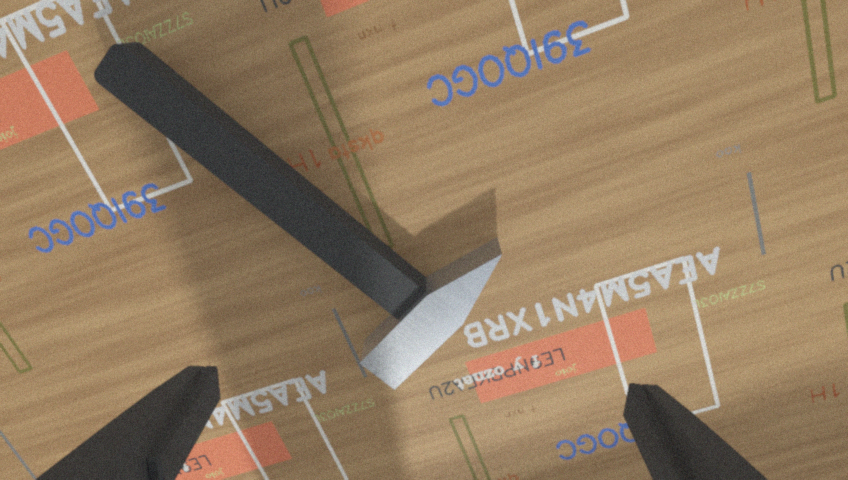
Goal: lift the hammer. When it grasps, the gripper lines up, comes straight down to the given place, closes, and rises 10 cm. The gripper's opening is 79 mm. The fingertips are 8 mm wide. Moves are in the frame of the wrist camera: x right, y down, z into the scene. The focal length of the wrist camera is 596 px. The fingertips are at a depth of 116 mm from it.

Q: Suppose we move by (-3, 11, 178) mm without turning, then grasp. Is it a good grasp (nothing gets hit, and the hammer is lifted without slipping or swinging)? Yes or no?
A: Yes
